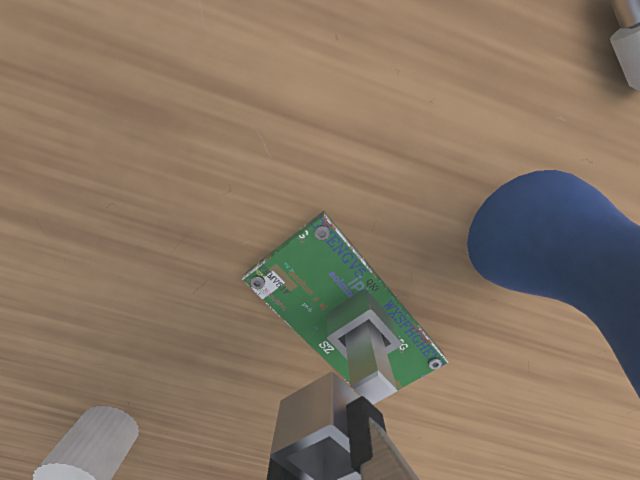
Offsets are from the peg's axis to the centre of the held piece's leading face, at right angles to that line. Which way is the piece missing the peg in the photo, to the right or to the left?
It's missing it to the left.
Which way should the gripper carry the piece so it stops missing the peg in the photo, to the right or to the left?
It should carry it to the right.
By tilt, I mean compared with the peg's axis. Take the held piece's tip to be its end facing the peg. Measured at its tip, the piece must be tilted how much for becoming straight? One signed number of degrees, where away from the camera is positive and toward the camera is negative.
+2°
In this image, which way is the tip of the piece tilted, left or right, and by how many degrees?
Right, 2 degrees
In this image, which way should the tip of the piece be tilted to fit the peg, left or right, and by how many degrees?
Left, 2 degrees
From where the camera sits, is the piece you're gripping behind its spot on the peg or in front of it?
Behind
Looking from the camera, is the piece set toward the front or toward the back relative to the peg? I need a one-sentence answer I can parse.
It is set toward the back.
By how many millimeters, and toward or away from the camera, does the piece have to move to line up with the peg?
2 mm toward the camera.
